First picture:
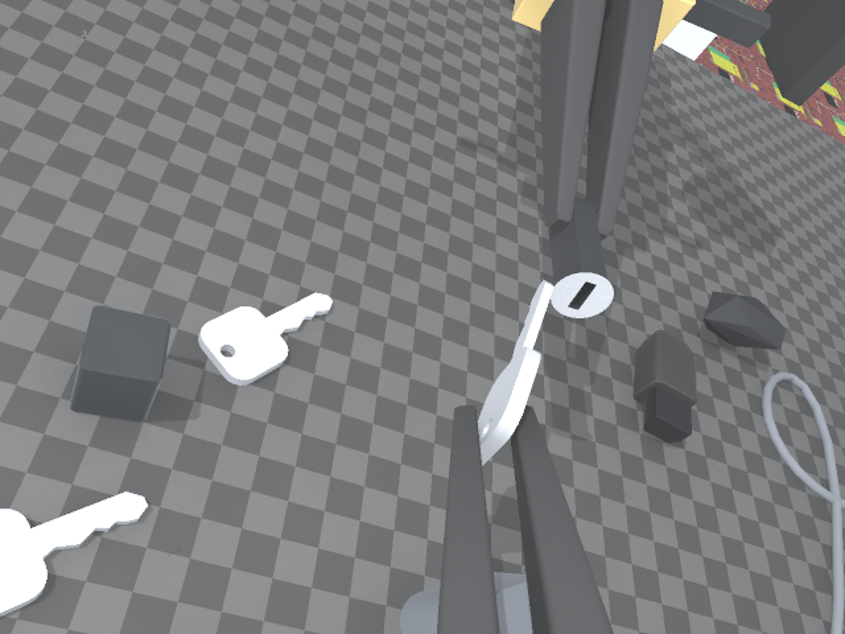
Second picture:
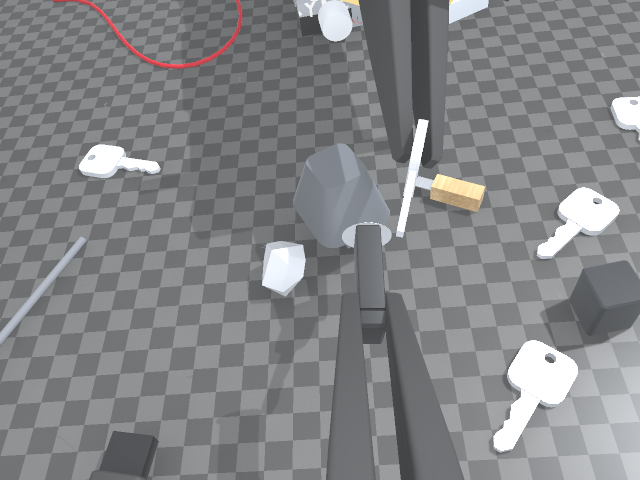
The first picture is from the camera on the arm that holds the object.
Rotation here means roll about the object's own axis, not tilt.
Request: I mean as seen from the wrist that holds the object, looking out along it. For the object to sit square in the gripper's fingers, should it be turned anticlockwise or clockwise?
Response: anticlockwise

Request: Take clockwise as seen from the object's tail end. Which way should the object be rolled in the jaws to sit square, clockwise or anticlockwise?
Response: anticlockwise

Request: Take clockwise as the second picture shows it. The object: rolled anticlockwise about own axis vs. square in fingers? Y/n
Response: yes

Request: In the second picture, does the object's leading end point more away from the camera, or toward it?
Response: toward
